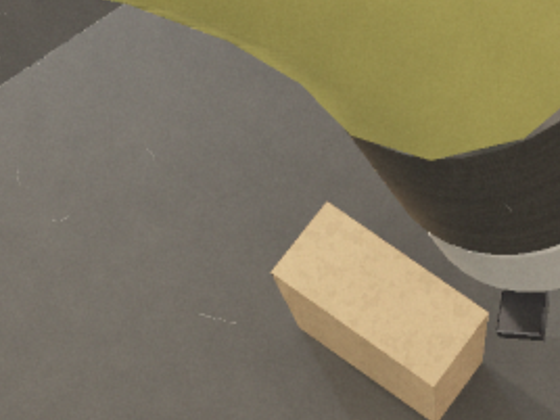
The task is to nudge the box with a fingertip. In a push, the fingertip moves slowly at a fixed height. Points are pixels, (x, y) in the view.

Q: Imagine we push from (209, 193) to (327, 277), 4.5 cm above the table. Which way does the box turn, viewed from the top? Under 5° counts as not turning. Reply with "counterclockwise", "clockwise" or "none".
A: none
